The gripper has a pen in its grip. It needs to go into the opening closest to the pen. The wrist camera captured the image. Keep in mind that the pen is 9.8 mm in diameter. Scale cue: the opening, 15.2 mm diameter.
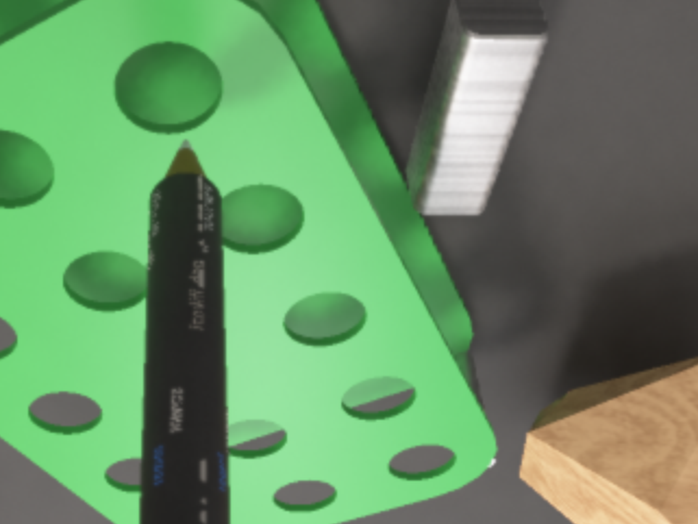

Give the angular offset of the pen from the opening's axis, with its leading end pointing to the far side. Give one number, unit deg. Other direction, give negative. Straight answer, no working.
5
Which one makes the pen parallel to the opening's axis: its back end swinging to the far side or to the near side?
far side
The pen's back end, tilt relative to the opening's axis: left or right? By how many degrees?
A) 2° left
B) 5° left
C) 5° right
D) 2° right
A
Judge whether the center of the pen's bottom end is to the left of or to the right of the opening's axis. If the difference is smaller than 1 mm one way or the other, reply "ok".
right
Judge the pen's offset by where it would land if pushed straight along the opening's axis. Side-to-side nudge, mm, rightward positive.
-2.2 mm
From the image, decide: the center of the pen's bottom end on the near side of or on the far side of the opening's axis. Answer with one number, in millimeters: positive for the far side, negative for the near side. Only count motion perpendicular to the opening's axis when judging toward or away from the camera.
5.2
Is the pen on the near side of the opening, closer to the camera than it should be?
No
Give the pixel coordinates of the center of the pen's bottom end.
[185, 142]
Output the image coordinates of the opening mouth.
[168, 90]
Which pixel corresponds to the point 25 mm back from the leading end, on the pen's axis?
[185, 265]
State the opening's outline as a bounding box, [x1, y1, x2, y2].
[113, 42, 222, 133]
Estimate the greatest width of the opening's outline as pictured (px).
109
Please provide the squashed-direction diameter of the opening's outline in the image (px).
92
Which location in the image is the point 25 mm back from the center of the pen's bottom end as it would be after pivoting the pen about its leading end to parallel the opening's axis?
[191, 276]
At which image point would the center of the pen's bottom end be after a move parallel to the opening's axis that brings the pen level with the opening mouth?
[185, 120]
